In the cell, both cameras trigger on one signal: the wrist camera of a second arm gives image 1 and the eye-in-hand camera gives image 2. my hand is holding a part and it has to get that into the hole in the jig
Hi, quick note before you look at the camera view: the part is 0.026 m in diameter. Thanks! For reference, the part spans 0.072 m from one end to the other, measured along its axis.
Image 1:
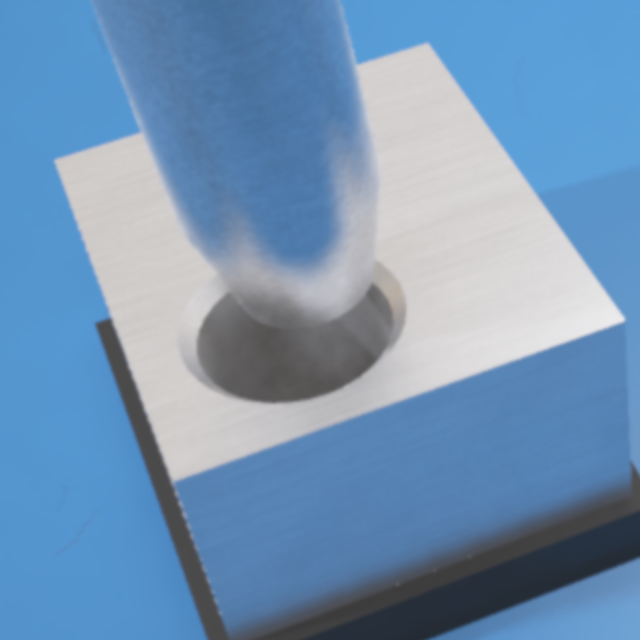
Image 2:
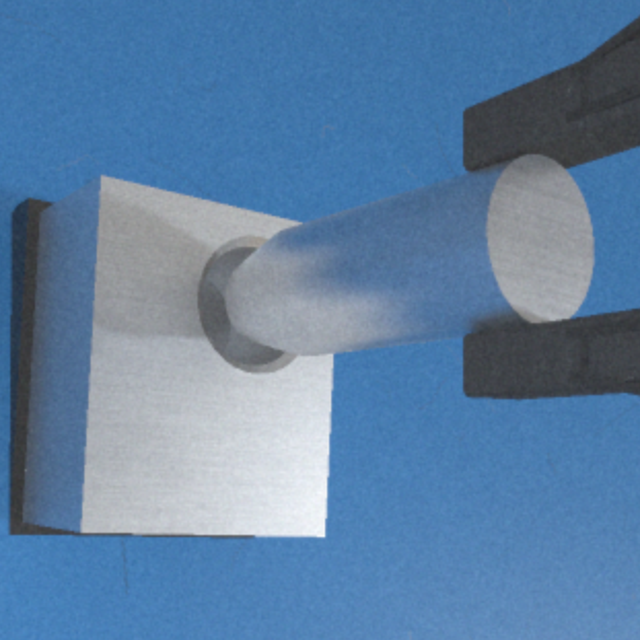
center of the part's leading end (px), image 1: x=306, y=279
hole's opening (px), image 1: x=292, y=320
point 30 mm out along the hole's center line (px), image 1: x=245, y=132
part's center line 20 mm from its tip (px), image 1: x=268, y=157
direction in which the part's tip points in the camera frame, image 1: [0.15, 0.65, 0.75]
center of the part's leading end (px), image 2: x=259, y=301
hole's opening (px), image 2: x=257, y=305
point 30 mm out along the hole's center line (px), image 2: x=342, y=284
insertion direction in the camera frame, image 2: [-0.54, 0.00, 0.84]
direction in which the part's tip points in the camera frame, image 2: [-0.59, 0.00, 0.81]
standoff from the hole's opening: 5.4 mm
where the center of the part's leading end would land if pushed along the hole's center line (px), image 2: x=245, y=304
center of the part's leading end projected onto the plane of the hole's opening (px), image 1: x=313, y=310
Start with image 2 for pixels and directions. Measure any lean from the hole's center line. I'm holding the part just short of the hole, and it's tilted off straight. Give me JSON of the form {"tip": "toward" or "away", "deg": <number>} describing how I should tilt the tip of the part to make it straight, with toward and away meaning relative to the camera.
{"tip": "away", "deg": 3}
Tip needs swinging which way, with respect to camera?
Away from the camera.
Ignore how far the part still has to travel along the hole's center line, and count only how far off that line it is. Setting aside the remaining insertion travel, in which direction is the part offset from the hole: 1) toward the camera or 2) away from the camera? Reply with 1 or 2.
1
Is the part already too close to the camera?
Yes
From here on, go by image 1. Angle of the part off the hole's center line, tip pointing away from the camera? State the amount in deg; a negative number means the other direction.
1
